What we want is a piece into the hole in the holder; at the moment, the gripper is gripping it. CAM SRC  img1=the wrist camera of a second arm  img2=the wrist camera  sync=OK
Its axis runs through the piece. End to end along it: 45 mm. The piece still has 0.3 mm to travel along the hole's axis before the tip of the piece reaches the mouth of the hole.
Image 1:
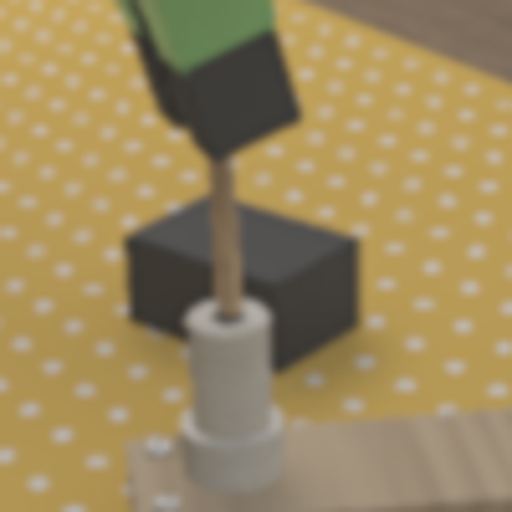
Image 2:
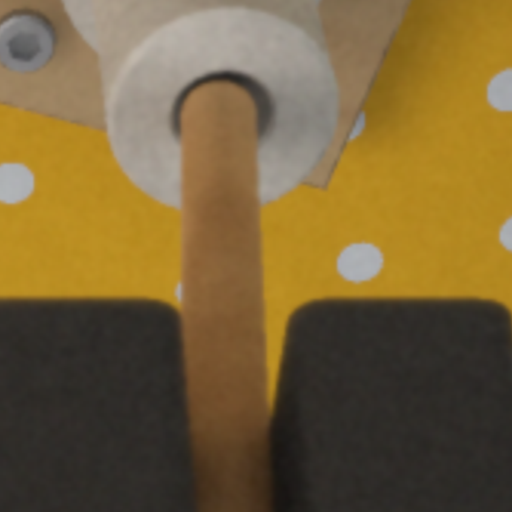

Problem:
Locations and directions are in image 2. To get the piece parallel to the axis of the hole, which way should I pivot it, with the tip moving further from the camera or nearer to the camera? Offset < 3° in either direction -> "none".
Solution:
none

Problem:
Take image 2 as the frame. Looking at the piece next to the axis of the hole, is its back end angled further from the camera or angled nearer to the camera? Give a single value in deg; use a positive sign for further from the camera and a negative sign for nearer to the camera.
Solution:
-1

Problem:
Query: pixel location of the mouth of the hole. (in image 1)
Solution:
(228, 315)

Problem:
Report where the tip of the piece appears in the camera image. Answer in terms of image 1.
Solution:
(230, 312)

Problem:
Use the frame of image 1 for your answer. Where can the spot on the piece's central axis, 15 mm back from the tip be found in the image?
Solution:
(224, 226)

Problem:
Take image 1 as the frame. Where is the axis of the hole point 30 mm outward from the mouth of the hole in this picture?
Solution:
(221, 144)

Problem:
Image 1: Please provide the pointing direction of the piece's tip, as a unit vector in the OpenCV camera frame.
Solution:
[0.08, 0.89, 0.45]

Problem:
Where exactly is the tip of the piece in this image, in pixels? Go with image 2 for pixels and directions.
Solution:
(218, 111)

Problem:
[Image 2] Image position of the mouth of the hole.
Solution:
(223, 117)

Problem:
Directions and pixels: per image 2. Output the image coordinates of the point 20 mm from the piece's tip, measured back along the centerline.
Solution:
(222, 302)

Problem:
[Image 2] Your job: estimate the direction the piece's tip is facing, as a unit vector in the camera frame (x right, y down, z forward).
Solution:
[0.08, -0.60, 0.79]

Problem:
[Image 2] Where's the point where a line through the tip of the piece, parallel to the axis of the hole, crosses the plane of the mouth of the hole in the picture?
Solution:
(218, 109)

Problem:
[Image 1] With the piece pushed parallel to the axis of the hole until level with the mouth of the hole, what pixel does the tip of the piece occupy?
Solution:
(230, 314)
